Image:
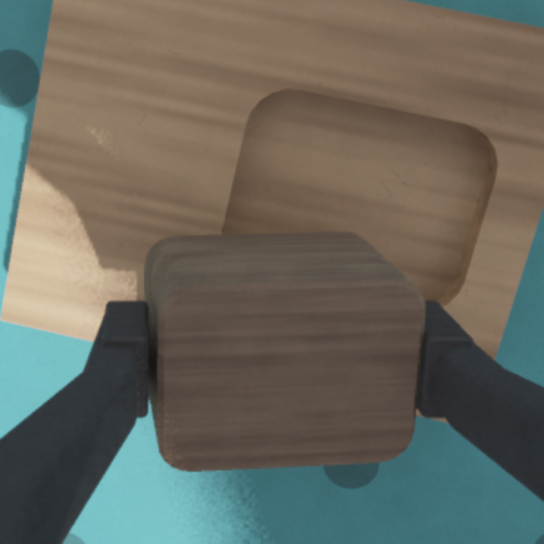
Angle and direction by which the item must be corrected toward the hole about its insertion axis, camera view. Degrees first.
11° clockwise
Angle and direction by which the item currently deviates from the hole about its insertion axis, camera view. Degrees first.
11° counterclockwise
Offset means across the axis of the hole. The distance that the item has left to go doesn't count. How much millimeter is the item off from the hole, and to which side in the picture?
21.5 mm to the left
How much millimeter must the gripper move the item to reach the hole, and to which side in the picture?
21.5 mm to the right
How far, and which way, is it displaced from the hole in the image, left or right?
21.5 mm left
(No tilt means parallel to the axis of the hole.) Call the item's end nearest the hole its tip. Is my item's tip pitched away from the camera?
No.
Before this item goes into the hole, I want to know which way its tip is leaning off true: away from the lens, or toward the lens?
Toward the lens
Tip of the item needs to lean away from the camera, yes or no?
Yes
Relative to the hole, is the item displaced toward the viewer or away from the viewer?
Away from the viewer
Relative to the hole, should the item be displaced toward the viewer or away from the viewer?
Toward the viewer
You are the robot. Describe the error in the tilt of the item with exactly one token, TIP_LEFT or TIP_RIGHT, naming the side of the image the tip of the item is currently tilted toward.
TIP_LEFT
